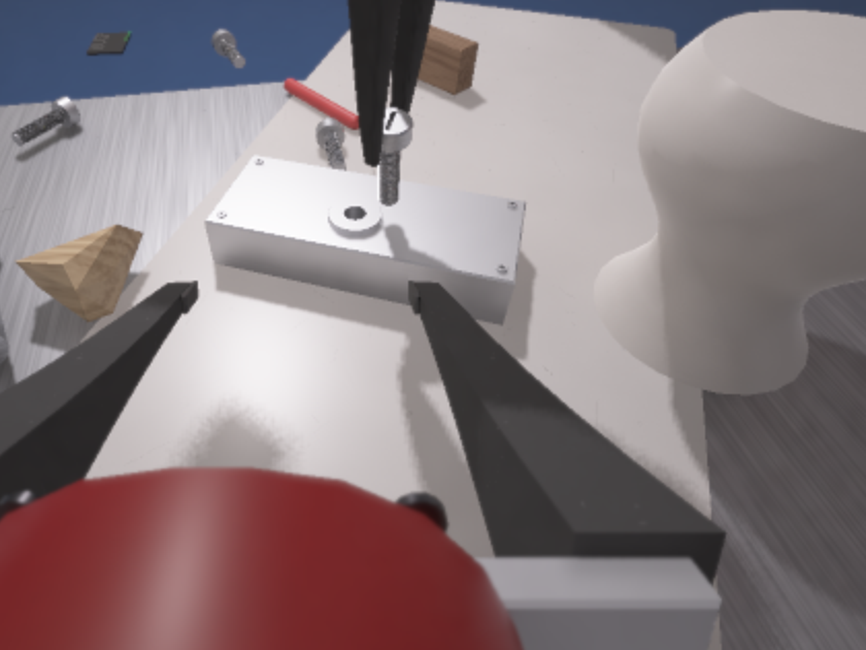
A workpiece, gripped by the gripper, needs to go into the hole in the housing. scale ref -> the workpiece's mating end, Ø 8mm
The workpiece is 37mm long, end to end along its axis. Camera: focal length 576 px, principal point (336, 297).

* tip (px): (388, 199)
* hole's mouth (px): (355, 213)
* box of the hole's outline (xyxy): [343, 206, 366, 220]
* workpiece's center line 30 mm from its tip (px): (390, 137)
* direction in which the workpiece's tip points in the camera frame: [0.06, 0.58, 0.82]
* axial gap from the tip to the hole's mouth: 6.0 mm
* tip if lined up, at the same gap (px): (355, 200)
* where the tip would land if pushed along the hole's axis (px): (387, 211)
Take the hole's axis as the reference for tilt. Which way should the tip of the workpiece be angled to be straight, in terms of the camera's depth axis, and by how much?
Toward the camera, 8°
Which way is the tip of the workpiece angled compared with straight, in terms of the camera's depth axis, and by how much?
Away from the camera, 8°
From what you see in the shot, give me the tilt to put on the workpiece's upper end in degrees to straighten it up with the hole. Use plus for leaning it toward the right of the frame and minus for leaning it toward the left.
2°
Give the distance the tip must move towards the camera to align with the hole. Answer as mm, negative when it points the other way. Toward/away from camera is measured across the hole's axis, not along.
+1.6
